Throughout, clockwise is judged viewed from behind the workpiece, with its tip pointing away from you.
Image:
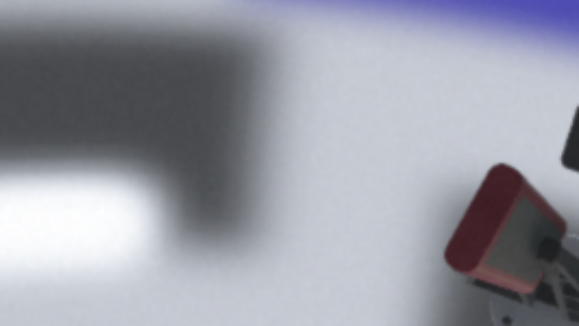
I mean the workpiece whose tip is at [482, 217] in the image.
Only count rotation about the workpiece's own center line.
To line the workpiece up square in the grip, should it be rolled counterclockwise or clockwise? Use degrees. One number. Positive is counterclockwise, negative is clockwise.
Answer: -9
